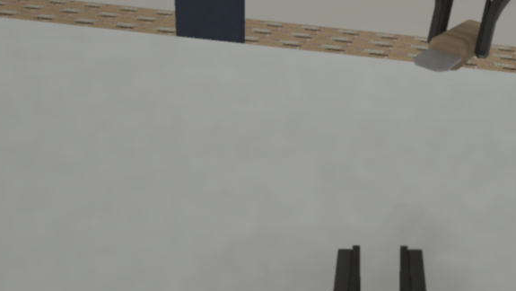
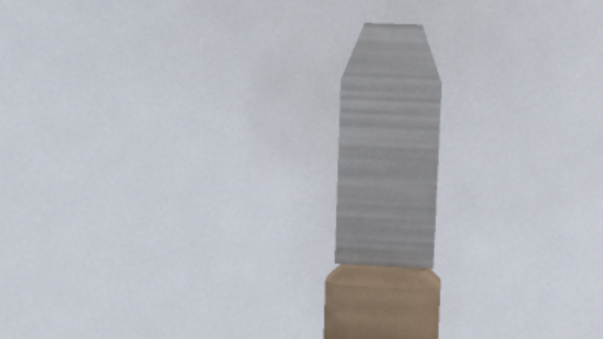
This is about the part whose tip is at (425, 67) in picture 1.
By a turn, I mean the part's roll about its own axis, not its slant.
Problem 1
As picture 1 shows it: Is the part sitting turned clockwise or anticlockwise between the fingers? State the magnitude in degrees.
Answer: 6° clockwise
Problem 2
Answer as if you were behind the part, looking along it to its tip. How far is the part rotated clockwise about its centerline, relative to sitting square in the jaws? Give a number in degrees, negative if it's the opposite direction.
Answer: -6
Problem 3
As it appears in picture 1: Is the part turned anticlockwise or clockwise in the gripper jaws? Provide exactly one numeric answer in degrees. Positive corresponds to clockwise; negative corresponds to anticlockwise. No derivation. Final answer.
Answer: 6
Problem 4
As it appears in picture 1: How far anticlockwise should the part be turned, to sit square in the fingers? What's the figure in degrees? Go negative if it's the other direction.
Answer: 6
